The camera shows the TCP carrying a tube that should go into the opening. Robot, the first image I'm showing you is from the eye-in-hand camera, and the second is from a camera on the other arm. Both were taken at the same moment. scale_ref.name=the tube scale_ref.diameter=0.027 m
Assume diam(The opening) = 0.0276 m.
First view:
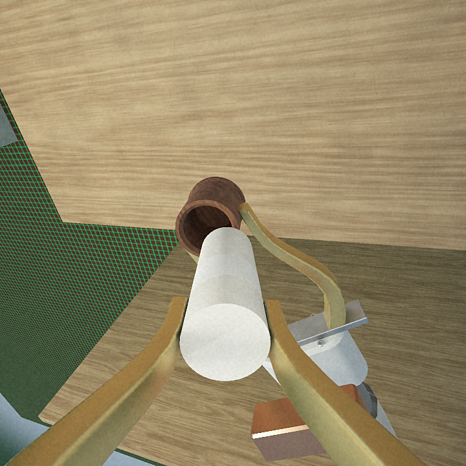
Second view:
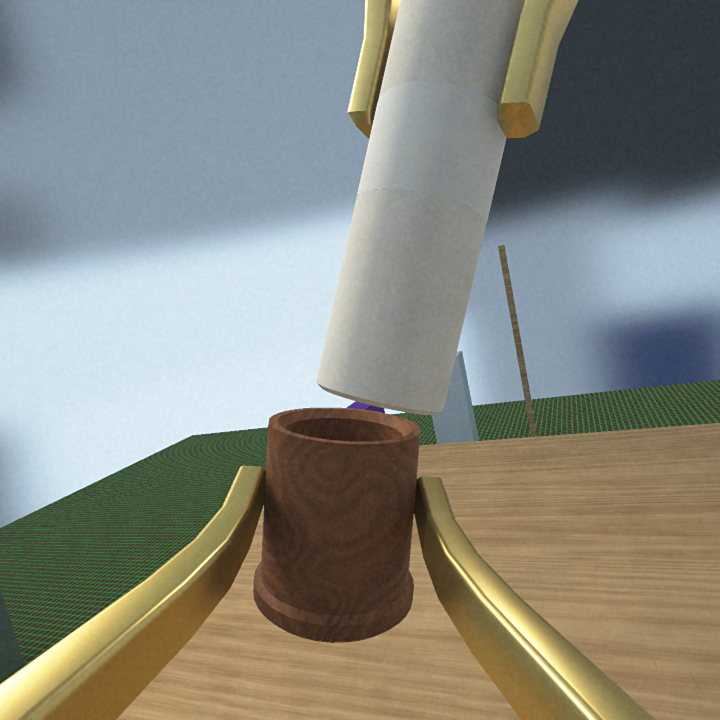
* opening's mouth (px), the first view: x=206, y=230
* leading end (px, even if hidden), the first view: x=226, y=250
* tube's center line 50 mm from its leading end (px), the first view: x=226, y=296
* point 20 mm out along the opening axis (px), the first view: x=200, y=247
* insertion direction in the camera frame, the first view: [0.09, -0.42, 0.90]
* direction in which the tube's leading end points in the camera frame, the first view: [-0.01, -0.30, 0.95]
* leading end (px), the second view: x=378, y=399
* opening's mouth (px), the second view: x=345, y=423
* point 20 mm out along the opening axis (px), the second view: x=350, y=338
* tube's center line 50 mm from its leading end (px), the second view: x=431, y=162
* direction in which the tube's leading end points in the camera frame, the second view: [-0.22, 0.98, 0.03]
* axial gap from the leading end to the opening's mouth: 8.3 mm
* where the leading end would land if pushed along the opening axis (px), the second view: x=375, y=438
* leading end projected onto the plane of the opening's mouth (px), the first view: x=228, y=243
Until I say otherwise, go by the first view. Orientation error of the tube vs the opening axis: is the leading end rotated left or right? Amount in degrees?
left, 3.3°
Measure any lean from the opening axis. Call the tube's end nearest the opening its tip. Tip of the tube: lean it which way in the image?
Right
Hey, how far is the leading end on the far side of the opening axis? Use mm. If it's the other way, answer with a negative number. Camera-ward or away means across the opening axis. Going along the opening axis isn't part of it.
4.0
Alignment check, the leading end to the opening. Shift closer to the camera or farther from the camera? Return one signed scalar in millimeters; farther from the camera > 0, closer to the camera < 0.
-4.0
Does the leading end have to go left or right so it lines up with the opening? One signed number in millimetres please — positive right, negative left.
-13.6
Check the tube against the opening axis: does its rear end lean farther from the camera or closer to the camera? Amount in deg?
closer, 9.0°
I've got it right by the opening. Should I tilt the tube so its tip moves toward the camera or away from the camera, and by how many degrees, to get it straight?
Tip toward the camera, 9.0°
